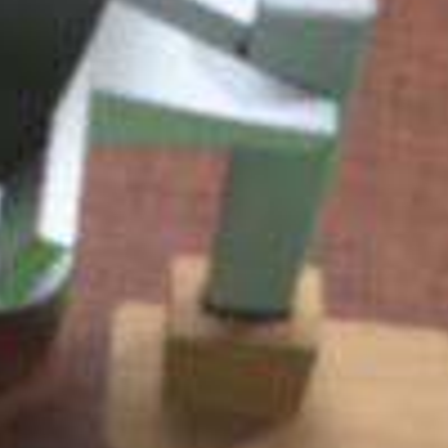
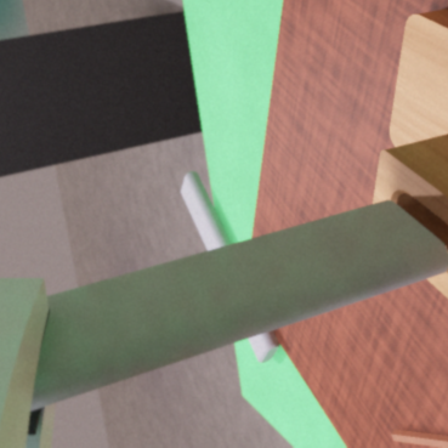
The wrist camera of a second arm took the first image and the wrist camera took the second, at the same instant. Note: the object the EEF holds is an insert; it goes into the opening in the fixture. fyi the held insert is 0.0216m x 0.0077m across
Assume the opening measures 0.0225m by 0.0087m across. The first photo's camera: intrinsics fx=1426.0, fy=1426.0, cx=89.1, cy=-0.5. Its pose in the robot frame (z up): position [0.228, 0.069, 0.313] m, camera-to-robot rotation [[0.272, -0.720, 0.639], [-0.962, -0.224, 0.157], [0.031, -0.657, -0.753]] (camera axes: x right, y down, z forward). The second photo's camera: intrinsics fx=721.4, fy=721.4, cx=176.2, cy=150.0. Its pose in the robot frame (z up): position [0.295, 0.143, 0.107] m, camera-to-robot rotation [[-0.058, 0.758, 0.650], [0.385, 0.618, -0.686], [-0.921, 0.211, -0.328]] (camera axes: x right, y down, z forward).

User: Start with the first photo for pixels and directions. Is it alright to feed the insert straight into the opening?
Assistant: Yes. It's lined up and straight, so push it straight in.
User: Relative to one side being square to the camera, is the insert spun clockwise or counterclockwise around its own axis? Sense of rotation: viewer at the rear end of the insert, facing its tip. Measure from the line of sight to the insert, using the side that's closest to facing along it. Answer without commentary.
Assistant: Counterclockwise
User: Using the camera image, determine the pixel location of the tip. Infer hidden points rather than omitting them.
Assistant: (248, 296)
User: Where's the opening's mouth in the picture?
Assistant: (246, 301)
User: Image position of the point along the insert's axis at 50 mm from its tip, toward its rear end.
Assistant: (276, 176)
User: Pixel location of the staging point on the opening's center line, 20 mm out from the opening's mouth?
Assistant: (256, 257)
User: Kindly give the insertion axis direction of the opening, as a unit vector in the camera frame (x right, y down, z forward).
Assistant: [-0.03, 0.66, 0.75]
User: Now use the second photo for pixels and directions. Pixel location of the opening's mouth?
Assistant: (426, 231)
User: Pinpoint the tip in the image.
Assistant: (417, 234)
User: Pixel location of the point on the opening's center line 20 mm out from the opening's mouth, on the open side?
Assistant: (345, 256)
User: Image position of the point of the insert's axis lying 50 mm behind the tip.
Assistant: (197, 301)
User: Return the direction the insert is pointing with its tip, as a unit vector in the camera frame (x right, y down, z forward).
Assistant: [0.92, -0.21, 0.33]
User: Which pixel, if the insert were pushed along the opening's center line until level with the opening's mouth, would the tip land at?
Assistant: (425, 231)
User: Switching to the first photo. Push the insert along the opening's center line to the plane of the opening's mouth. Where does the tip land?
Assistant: (247, 301)
